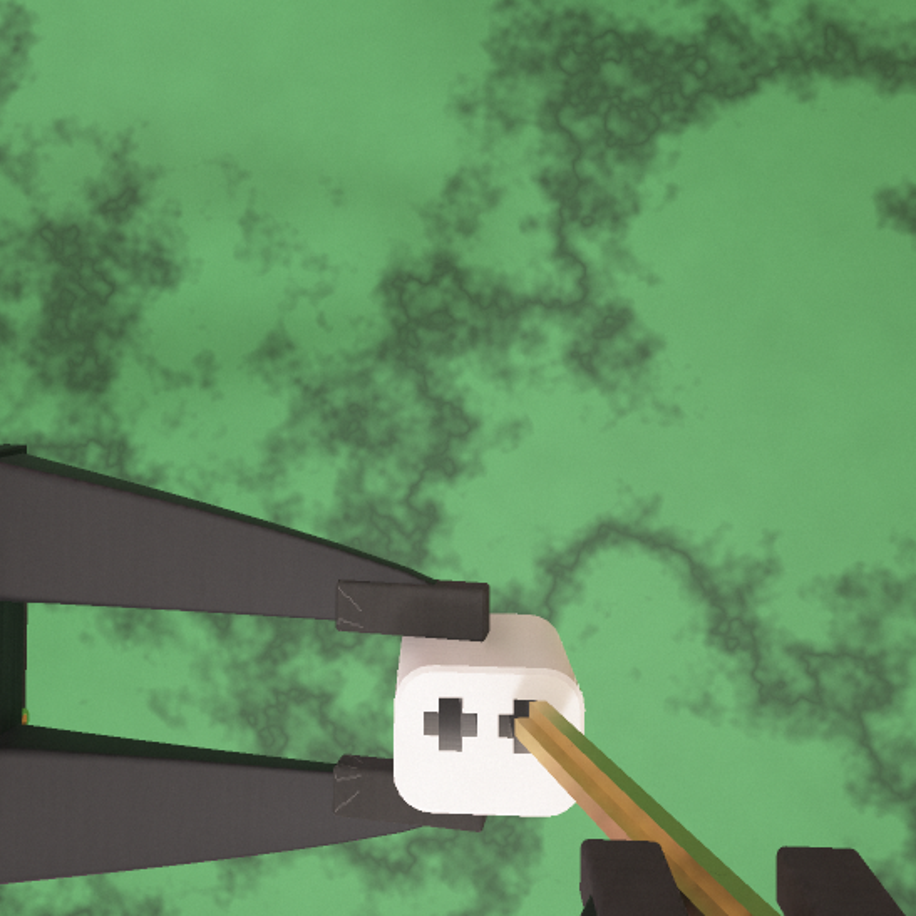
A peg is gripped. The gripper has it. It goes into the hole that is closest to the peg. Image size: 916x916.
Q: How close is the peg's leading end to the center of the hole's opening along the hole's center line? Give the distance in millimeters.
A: 2.9 mm
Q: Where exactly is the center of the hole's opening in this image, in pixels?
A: [525, 726]
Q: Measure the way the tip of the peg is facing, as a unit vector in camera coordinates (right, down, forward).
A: [-0.20, 0.02, 0.98]
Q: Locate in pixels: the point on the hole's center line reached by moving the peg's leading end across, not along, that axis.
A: [526, 732]
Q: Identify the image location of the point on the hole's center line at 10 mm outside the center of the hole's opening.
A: [530, 748]
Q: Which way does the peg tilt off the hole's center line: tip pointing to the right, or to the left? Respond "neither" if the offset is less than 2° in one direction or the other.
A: Left
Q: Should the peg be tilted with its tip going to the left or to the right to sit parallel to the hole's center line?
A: Right
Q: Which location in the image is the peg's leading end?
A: [536, 724]
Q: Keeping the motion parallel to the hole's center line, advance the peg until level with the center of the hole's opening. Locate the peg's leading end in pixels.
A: [535, 718]
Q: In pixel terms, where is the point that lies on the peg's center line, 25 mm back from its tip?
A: [596, 783]
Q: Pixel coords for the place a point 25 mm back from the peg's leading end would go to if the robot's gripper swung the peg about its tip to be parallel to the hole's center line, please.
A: [552, 785]
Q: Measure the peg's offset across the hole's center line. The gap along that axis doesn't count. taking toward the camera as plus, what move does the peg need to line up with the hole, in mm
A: -1.0 mm
